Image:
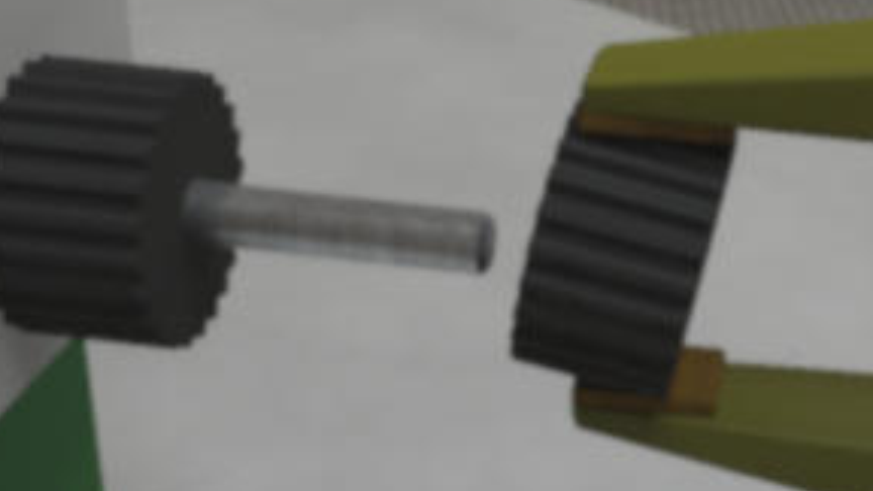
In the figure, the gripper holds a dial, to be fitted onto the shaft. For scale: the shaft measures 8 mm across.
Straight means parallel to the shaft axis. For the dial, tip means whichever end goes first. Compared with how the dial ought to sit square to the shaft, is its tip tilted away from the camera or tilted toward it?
Toward it
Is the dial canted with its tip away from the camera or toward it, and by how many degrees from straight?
Tip toward the camera, 4°
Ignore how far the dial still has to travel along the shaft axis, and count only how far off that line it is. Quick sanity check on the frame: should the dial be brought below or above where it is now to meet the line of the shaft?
Below
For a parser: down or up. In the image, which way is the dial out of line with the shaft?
up
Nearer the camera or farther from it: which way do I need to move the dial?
Nearer the camera.
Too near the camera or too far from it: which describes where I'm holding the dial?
Too far from it.
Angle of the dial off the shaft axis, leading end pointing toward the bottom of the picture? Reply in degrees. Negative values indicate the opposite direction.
-9
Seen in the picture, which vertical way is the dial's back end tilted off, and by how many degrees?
Down, 9°
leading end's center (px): [548, 227]
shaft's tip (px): [490, 244]
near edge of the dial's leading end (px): [533, 226]
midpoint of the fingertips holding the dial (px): [583, 239]
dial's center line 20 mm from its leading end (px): [700, 268]
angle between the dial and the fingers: 10°
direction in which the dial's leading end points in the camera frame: [-0.96, -0.27, 0.01]
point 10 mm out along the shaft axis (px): [570, 253]
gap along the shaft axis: 6 mm
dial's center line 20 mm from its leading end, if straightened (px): [704, 244]
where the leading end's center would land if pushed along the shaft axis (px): [505, 222]
